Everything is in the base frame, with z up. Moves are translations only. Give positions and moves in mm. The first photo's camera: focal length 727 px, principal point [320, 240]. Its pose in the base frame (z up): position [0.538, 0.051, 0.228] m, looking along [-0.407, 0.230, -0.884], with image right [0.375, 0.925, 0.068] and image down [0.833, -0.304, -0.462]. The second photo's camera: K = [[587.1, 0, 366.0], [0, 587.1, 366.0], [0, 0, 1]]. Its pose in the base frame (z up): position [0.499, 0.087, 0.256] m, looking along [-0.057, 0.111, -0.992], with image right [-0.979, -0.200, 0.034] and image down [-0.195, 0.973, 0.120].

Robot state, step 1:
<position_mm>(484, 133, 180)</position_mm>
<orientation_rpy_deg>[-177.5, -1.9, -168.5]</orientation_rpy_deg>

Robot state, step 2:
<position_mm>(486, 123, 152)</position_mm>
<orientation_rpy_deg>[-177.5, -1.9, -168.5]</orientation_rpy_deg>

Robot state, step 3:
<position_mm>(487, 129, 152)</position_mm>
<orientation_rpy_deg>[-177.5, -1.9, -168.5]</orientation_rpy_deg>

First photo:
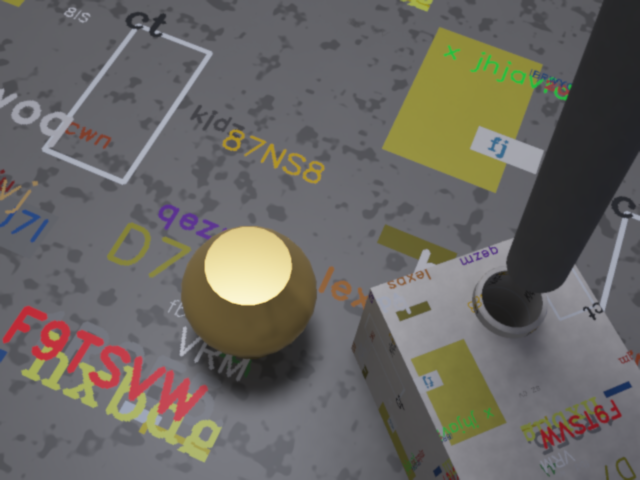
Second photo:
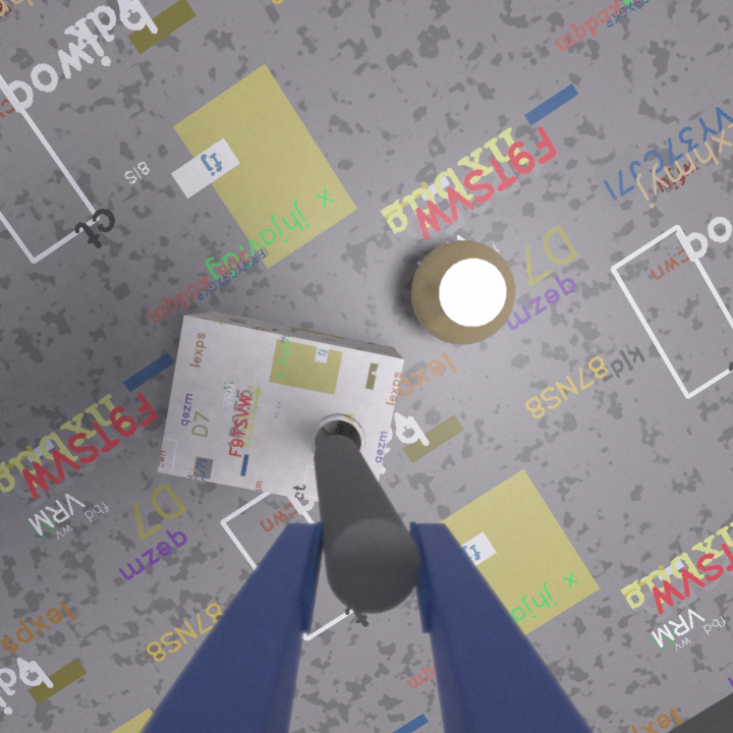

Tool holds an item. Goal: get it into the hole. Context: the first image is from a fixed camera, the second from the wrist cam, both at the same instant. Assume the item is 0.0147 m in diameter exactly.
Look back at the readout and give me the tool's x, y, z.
(487, 129, 152)
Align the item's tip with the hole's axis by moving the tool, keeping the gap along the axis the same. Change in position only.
(0, 1, 0)
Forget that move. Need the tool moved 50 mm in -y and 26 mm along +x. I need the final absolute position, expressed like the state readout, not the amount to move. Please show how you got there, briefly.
Now at (487, 129, 152)
Move by (26, -50, 0)
x: 487 + 26 = 513
y: 129 - 50 = 79
z: 152 + 0 = 152
Answer: (513, 79, 152)
